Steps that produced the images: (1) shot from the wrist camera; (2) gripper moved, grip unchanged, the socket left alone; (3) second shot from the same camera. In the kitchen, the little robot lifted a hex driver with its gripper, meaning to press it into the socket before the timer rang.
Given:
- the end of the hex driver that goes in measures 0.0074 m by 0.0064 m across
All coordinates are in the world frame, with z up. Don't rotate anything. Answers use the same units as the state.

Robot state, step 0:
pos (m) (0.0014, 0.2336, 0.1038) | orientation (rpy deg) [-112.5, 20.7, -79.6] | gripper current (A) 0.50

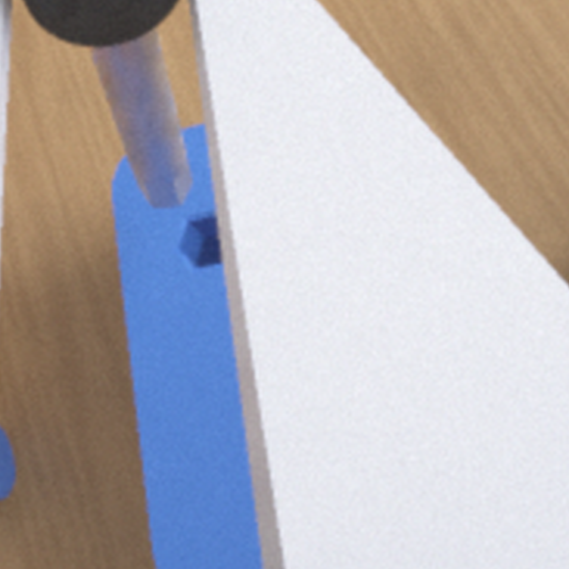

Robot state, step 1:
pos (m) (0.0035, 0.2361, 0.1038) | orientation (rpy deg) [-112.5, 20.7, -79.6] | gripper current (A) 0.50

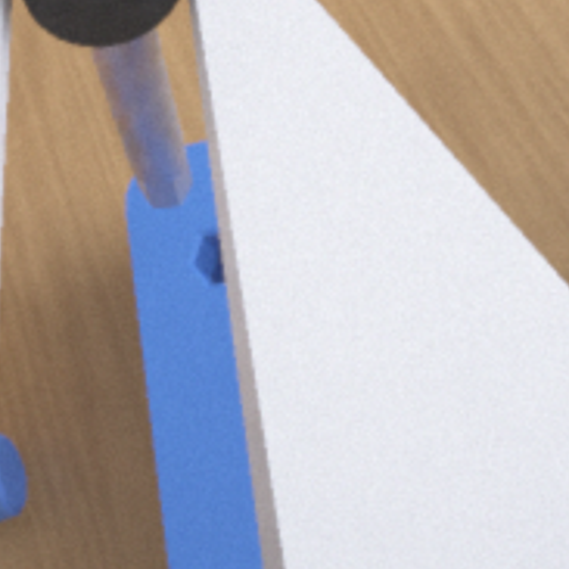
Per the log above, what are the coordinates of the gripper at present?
(0.0035, 0.2361, 0.1038)
